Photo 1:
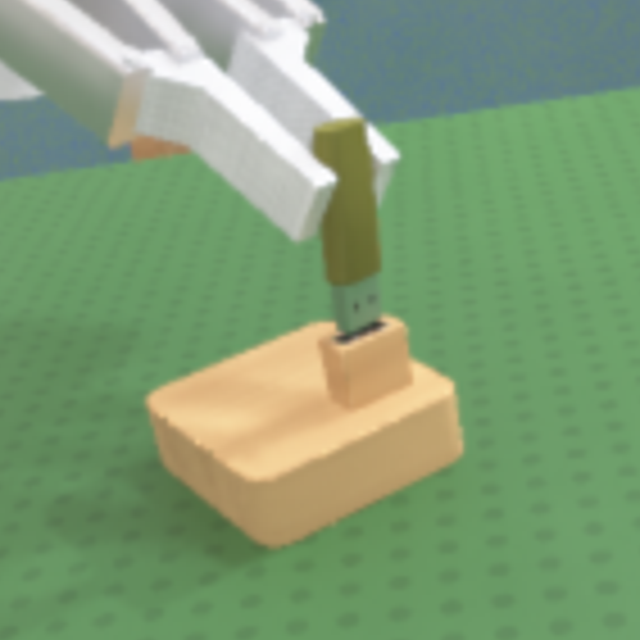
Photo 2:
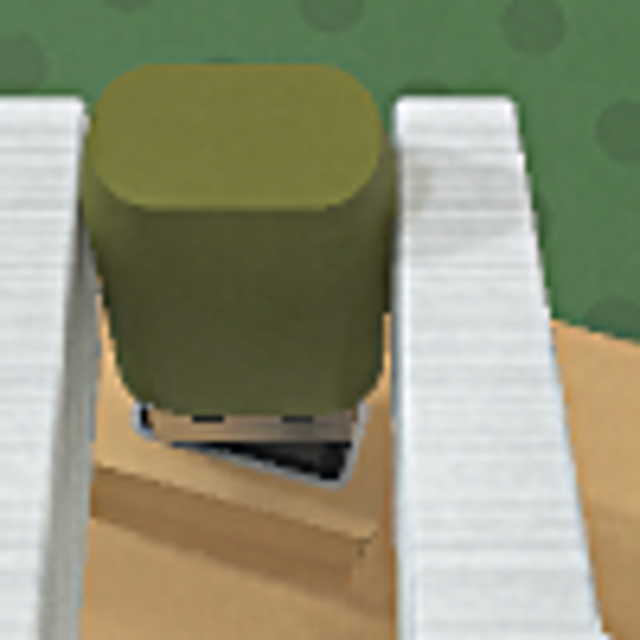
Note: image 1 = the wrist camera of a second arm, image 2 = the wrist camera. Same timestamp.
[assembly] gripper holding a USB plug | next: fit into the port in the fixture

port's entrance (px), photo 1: [361, 332]
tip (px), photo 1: [359, 324]
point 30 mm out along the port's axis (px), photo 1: [338, 212]
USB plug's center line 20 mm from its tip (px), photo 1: [351, 243]
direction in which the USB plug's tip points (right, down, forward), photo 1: [0.07, 0.91, 0.42]
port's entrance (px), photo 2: [249, 415]
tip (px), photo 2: [254, 404]
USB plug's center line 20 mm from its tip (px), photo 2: [247, 308]
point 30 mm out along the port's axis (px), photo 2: [286, 277]
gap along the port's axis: 0.0022 m
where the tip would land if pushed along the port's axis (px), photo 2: [252, 413]
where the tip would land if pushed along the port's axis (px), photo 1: [360, 332]

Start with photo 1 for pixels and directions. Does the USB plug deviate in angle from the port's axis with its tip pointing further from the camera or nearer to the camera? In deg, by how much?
2° nearer

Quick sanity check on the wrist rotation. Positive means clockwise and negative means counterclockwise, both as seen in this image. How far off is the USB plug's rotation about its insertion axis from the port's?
-15°

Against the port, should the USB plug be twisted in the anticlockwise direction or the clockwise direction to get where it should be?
clockwise

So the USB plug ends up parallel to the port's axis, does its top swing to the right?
no

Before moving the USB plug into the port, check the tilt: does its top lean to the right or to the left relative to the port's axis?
right

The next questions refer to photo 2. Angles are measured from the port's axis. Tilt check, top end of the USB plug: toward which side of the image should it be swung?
Right

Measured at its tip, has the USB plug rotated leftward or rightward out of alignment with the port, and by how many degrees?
Rightward, 5°
